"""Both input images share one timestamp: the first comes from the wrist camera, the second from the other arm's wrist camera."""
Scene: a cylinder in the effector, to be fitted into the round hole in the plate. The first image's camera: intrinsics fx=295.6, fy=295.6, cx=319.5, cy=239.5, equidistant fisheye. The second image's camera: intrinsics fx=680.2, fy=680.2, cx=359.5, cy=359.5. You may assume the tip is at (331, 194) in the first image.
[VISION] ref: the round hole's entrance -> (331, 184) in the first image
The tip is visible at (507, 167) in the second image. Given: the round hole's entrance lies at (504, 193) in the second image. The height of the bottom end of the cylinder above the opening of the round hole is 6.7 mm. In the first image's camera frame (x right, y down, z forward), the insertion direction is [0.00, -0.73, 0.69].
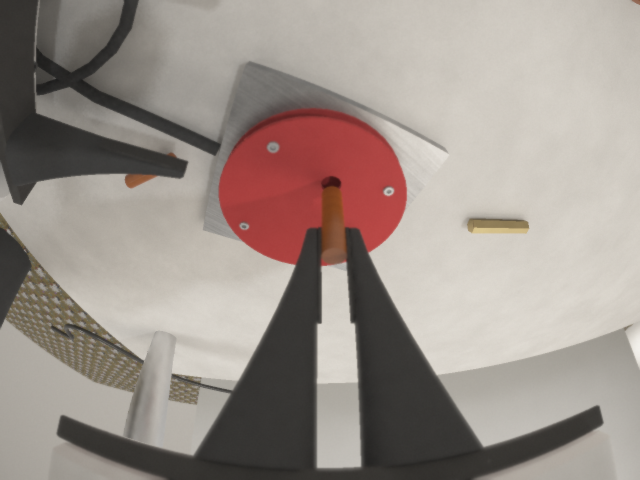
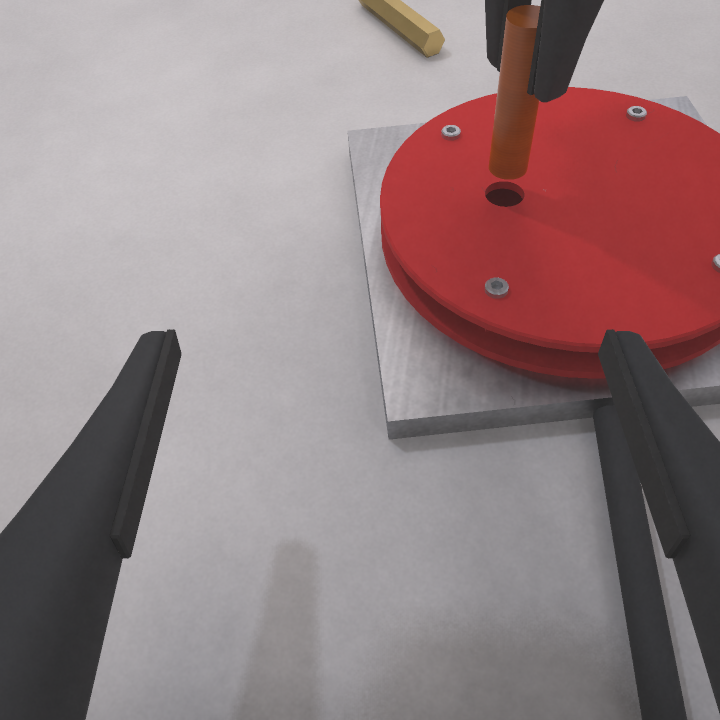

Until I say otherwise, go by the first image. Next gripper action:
It's lined up and straight, so push it straight in.
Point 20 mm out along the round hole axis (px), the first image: (332, 219)
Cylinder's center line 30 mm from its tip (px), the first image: (334, 256)
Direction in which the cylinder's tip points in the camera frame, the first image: [0.00, -0.73, 0.69]
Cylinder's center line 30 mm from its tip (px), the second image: (530, 16)
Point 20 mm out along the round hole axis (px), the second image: (517, 107)
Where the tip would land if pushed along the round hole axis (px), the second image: (504, 194)
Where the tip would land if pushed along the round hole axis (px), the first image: (331, 184)
